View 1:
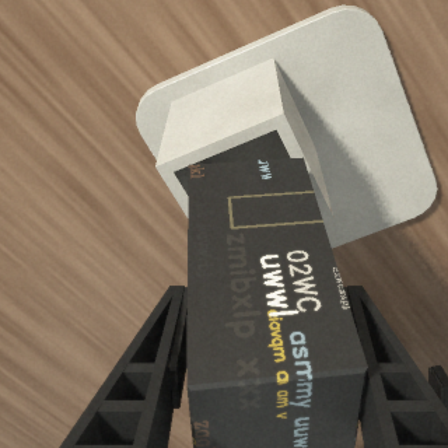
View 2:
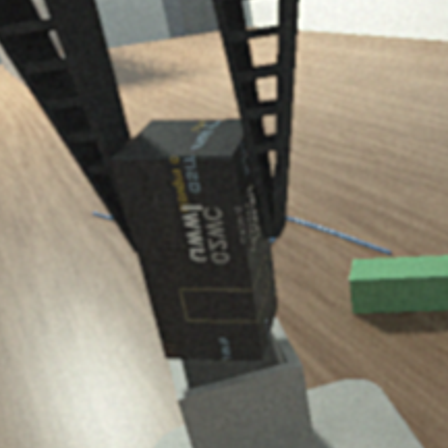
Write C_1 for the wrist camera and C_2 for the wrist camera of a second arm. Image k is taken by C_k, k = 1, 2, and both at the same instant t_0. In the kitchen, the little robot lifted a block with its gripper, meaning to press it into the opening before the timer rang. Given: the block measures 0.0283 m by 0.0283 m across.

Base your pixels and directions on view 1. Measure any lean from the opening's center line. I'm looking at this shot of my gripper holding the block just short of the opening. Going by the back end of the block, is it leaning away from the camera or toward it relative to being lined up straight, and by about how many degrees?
Away from the camera, 4.4°
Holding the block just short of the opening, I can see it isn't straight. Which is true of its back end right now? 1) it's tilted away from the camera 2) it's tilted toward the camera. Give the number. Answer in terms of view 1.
1
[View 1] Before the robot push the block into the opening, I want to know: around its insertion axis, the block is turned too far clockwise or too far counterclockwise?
Too far clockwise
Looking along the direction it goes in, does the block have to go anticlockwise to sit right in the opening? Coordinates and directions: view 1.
Yes
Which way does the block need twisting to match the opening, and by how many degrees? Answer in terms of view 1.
Counterclockwise, 23.9°
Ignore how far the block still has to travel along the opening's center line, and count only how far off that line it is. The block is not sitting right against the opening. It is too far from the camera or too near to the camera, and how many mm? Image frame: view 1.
Too near to the camera, by 0.9 mm.
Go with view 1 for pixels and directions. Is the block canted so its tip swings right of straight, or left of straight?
Left
